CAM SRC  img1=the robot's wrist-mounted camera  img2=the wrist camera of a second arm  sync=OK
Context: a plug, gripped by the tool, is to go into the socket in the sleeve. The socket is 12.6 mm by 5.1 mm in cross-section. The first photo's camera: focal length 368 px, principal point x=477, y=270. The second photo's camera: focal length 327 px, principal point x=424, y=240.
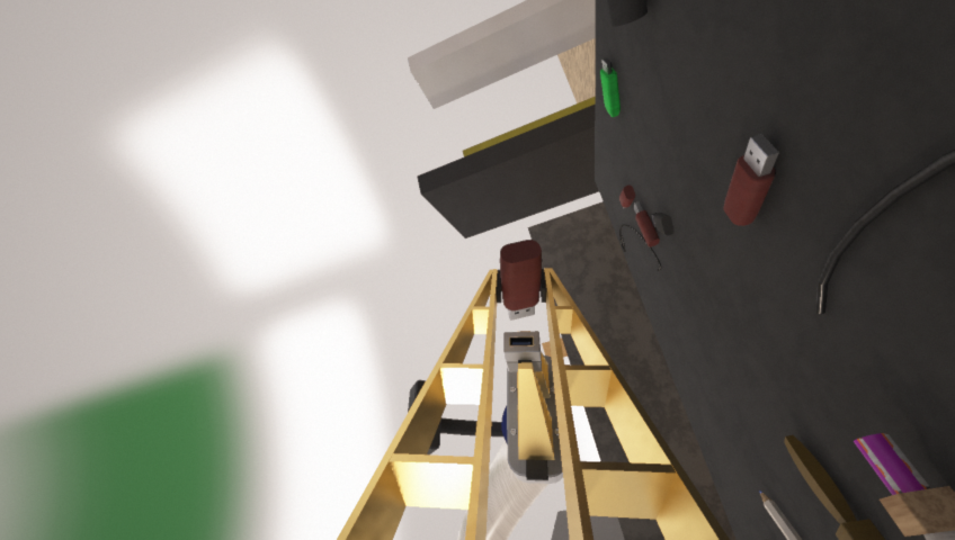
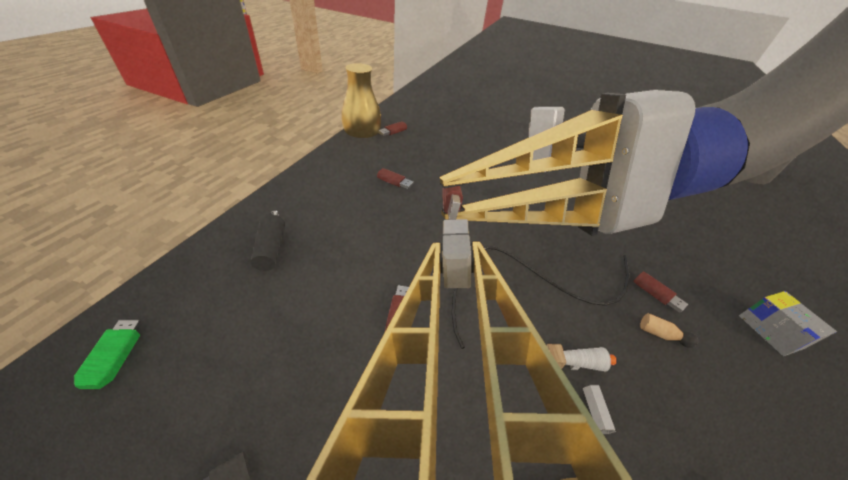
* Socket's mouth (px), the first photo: x=521, y=341
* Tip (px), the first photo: x=521, y=314
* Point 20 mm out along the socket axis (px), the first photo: x=518, y=324
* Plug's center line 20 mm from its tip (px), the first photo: x=520, y=289
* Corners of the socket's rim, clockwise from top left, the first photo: x=509, y=337, x=532, y=336, x=533, y=345, x=509, y=346
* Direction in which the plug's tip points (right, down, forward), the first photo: [0.10, 0.62, 0.78]
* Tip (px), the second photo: x=454, y=211
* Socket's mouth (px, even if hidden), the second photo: x=455, y=235
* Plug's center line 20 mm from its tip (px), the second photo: x=452, y=198
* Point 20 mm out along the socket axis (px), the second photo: x=455, y=216
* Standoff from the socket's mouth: 29.9 mm
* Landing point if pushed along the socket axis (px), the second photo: x=455, y=239
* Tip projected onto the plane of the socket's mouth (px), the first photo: x=525, y=340
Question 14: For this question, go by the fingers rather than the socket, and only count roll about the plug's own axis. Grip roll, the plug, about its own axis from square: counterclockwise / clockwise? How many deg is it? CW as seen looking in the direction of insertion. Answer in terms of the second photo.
15° counterclockwise
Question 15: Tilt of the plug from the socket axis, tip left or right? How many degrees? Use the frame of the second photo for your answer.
3° right
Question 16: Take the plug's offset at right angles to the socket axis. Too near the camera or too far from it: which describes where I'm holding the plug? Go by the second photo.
Too far from it.
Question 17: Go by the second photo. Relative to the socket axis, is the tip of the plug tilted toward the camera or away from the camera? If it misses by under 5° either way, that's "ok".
ok
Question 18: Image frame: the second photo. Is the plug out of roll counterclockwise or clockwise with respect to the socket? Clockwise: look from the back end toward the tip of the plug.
Counterclockwise
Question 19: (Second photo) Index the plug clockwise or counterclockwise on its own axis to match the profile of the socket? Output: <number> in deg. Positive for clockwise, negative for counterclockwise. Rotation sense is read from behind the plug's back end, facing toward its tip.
15
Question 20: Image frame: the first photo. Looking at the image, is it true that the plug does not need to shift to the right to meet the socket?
Yes
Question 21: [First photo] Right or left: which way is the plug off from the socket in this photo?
It's off to the right.
